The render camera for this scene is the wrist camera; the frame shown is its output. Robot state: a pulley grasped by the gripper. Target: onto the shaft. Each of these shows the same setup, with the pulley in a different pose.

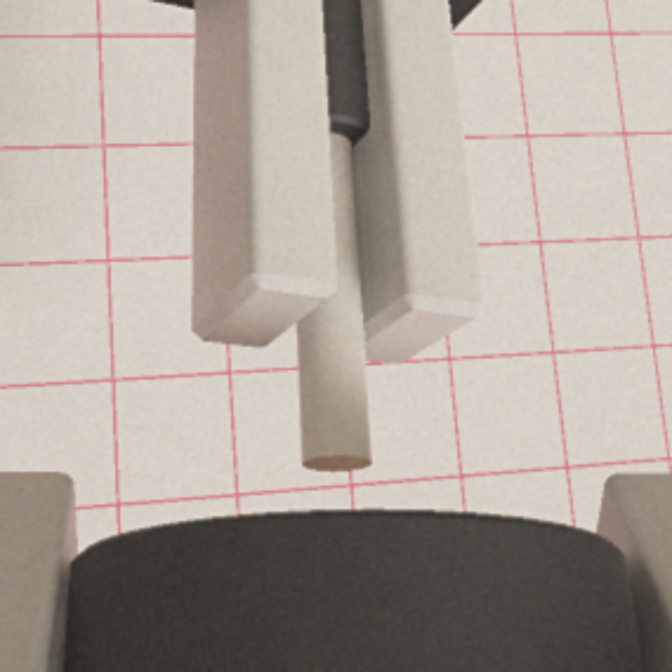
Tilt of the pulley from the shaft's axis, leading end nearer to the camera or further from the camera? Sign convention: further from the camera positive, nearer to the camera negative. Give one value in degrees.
0.0

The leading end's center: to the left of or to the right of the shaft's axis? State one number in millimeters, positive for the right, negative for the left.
0
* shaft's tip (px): [336, 464]

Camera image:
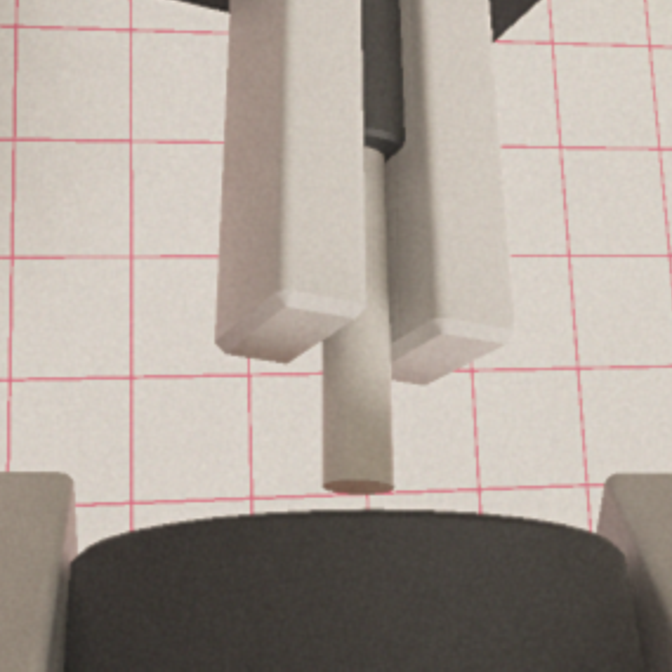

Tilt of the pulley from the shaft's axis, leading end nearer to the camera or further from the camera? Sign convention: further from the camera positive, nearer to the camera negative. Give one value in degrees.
+0.3

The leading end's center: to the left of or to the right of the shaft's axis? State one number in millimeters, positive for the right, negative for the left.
-2
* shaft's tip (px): [357, 487]

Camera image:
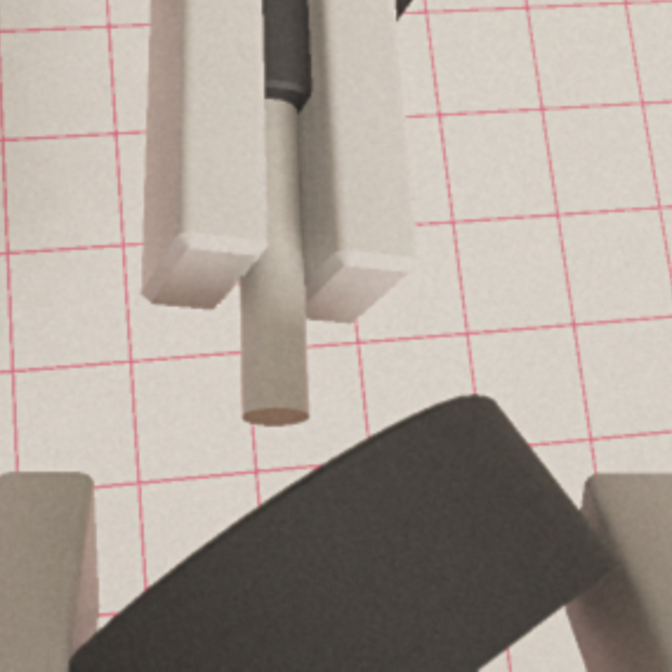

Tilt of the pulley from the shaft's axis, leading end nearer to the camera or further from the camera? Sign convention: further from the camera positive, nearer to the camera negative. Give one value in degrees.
+0.4

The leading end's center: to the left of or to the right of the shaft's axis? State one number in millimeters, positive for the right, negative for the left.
-1
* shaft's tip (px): [275, 417]

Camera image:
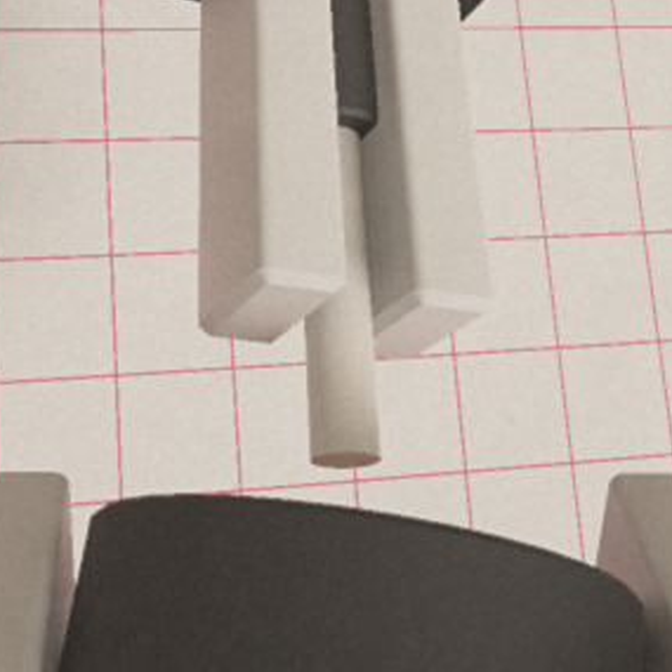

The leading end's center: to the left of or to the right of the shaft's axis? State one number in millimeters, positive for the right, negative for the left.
+1
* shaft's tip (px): [345, 460]
